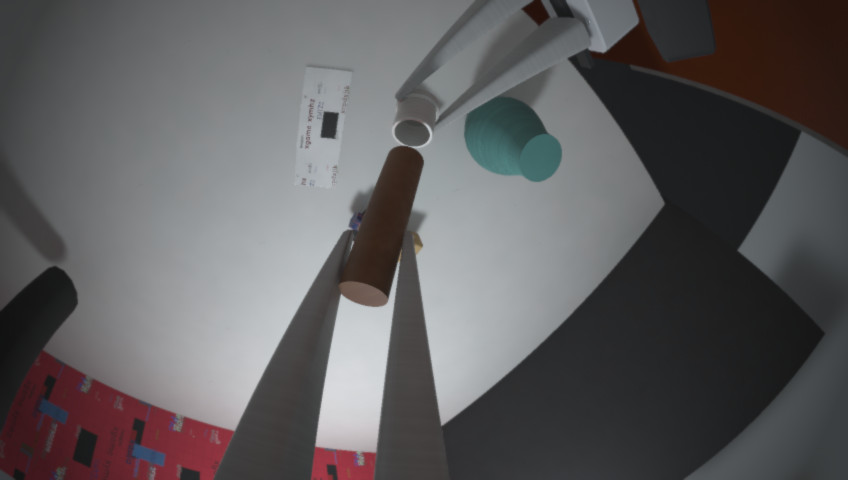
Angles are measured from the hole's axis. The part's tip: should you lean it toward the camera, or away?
toward
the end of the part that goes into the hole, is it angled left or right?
right
